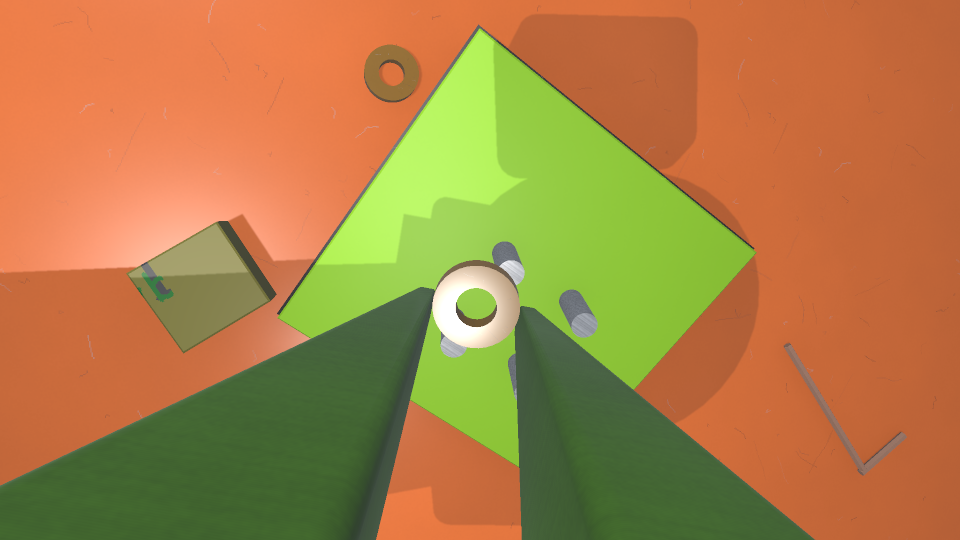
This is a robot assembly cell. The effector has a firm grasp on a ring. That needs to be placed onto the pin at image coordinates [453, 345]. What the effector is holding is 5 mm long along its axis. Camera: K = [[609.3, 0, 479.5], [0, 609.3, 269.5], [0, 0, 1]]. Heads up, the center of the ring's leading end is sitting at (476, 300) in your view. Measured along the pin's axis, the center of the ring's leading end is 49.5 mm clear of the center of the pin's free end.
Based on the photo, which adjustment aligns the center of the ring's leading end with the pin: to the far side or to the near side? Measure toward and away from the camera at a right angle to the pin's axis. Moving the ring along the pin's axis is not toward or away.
Far side
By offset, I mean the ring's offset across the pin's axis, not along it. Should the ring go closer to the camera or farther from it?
Farther
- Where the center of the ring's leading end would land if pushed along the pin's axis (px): (468, 242)
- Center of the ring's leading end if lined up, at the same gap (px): (456, 432)
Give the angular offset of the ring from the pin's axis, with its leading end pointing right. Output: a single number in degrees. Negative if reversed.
3.8
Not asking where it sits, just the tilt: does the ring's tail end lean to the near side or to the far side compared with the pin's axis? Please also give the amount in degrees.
Near side, 1.3°
